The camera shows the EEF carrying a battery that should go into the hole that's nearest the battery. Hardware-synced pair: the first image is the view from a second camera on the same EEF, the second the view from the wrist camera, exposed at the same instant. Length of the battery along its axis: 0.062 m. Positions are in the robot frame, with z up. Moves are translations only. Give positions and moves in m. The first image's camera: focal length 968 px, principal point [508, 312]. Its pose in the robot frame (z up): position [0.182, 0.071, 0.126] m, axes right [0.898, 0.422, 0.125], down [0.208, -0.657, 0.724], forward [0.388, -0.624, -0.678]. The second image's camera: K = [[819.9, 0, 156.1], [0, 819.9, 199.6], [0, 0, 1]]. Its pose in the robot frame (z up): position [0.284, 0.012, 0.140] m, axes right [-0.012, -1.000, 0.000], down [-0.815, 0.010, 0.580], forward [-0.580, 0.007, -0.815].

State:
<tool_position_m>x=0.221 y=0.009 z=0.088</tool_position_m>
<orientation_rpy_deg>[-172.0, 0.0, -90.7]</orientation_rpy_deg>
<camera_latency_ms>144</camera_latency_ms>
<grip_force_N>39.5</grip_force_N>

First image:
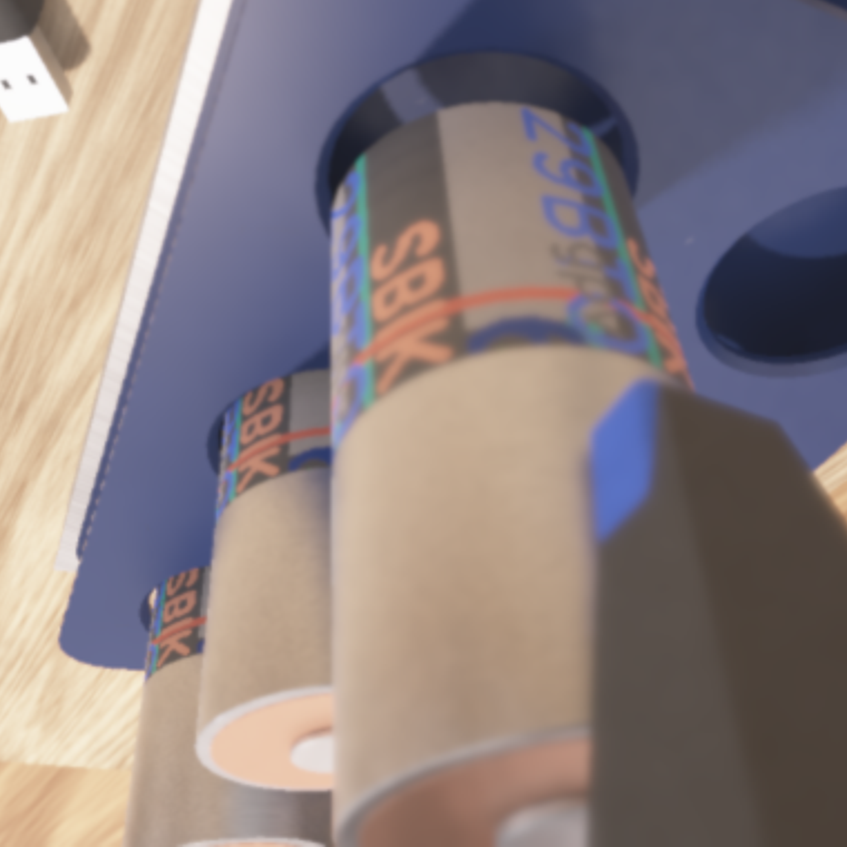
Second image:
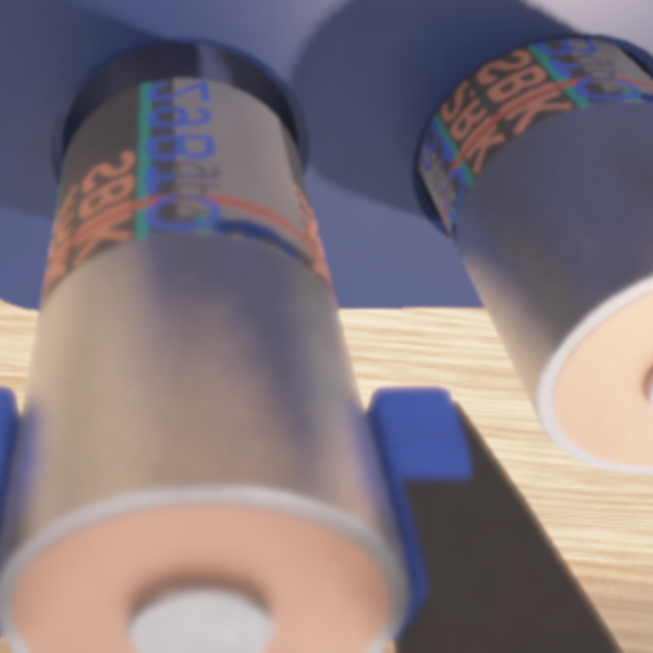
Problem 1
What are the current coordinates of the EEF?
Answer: x=0.221 y=0.009 z=0.088
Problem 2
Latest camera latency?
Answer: 144 ms
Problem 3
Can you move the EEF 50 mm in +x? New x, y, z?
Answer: x=0.271 y=0.009 z=0.088
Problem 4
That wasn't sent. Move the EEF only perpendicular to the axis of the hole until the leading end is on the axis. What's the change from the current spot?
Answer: x=0.000 y=0.000 z=0.000
